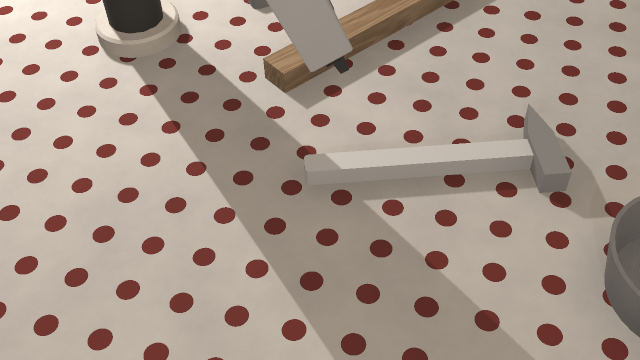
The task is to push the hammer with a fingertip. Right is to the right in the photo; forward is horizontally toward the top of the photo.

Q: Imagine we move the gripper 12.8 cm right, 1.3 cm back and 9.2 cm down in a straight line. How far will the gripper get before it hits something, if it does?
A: All the way
